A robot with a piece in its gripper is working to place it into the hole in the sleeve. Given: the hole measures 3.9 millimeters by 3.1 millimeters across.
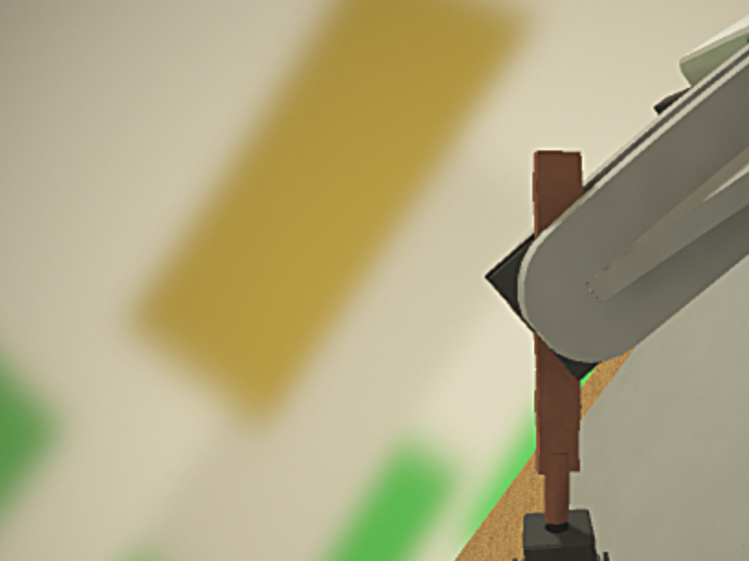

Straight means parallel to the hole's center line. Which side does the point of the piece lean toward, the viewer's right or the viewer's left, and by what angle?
The viewer's left, 4°
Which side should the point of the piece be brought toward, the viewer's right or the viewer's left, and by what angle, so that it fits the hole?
The viewer's right, 4°
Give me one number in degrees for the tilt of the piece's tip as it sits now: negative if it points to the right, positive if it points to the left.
+4°
